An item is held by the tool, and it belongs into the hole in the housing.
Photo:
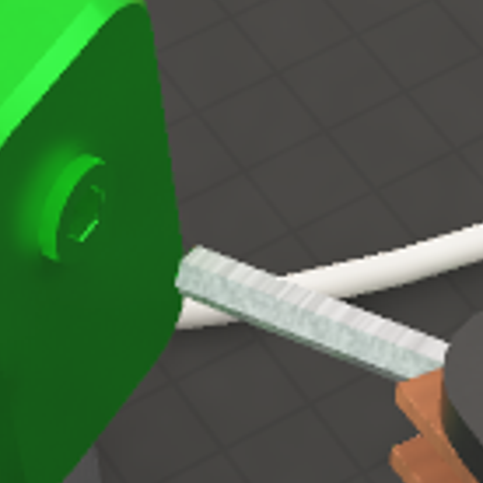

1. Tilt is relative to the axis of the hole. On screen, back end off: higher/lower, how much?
Higher, 2°
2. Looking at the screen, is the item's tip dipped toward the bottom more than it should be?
Yes
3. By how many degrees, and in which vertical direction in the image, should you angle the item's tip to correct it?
2° up
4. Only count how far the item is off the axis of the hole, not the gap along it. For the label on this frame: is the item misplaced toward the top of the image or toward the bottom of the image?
Bottom
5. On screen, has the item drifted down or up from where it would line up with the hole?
Down
